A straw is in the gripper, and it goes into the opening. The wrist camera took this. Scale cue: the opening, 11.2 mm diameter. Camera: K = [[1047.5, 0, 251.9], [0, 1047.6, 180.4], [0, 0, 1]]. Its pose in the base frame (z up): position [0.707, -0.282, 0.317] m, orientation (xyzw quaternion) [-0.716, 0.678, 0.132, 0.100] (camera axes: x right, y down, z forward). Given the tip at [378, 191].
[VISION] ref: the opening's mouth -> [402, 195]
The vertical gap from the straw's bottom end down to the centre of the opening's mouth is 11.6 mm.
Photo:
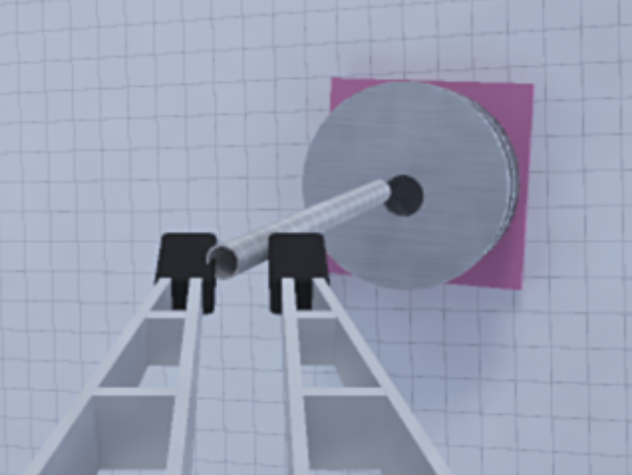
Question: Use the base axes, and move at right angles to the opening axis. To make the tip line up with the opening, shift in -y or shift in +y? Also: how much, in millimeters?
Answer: 4.1 mm -y

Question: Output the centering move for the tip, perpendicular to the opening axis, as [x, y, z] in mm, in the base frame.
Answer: [-1.5, -4.1, 0.0]

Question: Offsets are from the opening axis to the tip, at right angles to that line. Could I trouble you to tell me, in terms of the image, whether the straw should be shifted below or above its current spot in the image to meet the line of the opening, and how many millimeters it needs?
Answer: Below, 1.6 mm

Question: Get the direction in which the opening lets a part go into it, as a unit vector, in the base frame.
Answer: [0.00, 0.00, -1.00]

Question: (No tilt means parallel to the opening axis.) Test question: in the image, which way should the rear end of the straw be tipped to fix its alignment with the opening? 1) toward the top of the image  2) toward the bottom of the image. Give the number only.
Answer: 1

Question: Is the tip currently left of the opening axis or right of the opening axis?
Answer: left

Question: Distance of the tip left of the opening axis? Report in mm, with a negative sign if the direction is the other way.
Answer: 4.0

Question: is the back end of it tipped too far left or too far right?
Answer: left

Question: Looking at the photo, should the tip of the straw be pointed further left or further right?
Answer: It should be pointed further left.
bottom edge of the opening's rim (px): [402, 216]
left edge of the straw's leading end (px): [367, 191]
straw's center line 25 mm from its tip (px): [352, 203]
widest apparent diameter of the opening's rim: 42 px
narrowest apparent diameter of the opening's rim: 41 px
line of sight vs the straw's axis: 16 deg
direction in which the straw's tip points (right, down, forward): [0.36, -0.10, 0.93]
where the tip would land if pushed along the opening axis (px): [387, 189]
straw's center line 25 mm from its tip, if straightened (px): [356, 196]
